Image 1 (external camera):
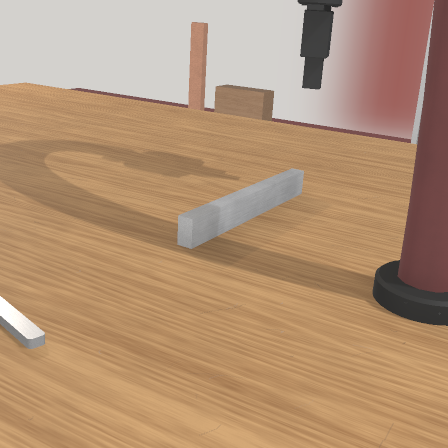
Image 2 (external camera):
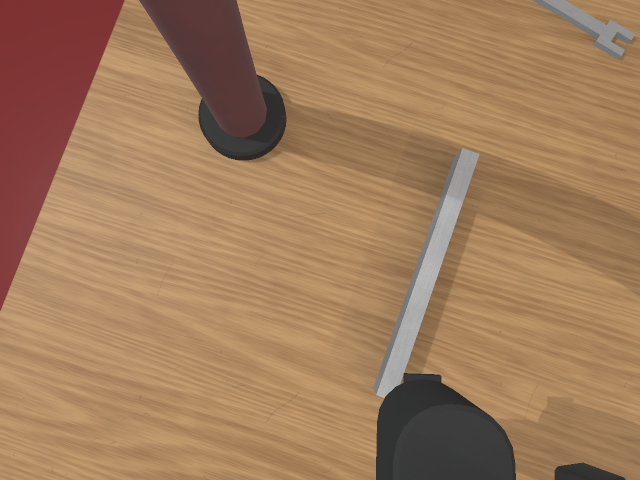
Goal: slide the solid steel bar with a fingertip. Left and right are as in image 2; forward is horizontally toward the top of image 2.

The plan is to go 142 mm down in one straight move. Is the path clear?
No
